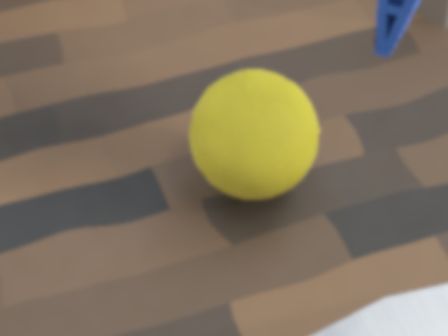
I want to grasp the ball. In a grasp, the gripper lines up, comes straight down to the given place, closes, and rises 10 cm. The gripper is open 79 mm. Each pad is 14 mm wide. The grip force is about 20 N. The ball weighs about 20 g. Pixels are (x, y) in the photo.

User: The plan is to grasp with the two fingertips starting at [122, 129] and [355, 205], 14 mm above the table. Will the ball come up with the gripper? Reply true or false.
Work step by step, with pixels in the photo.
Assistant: Way in: clear.
The fingers overlap it by 26 mm from their tips.
Width at the pads: 39 mm
Once gripped, the pads press on it about 5° from head-on.
Weight: about 20 g
Center of mass: [254, 134], 10 mm horizontally from the middle of where it's gripped
The pads can hold that.
Answer: true
